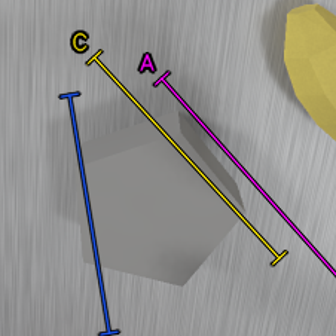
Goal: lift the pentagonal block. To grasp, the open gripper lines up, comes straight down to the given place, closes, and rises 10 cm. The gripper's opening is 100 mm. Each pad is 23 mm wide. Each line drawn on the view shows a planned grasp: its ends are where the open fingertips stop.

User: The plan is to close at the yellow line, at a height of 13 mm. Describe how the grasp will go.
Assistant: It's held firmly, and lifts cleanly.
